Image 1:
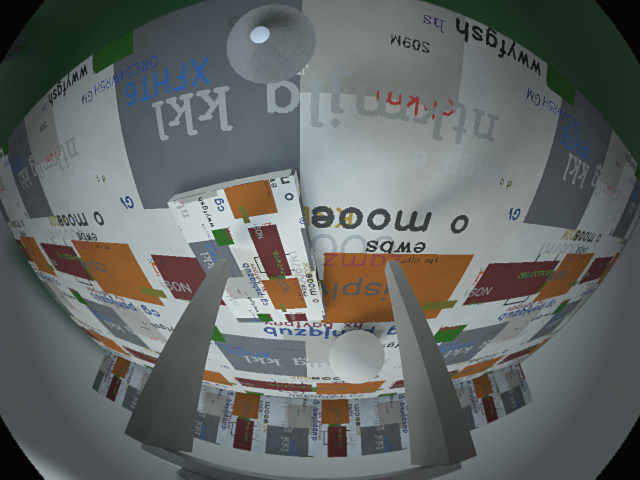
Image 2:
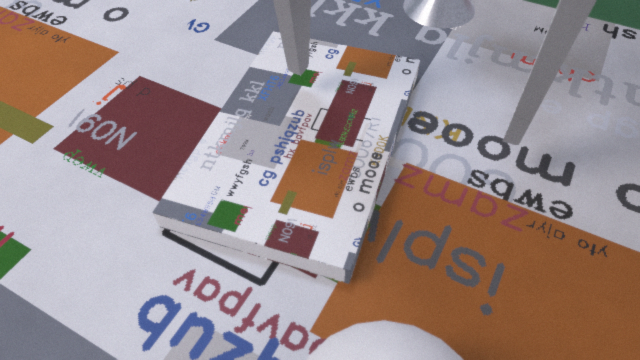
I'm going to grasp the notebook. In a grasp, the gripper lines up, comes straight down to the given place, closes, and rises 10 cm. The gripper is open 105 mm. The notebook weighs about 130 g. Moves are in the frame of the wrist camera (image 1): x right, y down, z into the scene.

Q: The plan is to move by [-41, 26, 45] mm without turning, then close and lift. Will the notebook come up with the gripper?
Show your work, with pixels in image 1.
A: Open fingertips: [209, 285] and [323, 289]
Their height above the table: 8 mm
Way in: clear.
The fingers overlap it by 5 mm from their tips.
Width at the pads: 94 mm
Once gripped, the pads press on it about 5° from head-on.
Weight: about 130 g
Center of mass: [257, 267], 25 mm horizontally from the middle of where it's gripped
The pads can hold that.
Answer: Yes.

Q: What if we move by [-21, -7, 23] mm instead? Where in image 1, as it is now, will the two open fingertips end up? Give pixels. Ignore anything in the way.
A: [216, 250] and [349, 252]

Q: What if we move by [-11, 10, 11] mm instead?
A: [221, 274] and [365, 277]

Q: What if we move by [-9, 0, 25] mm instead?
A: [230, 260] and [365, 261]

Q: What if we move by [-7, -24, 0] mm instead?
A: [219, 228] and [375, 228]

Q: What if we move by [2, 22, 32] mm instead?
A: [246, 286] and [375, 287]
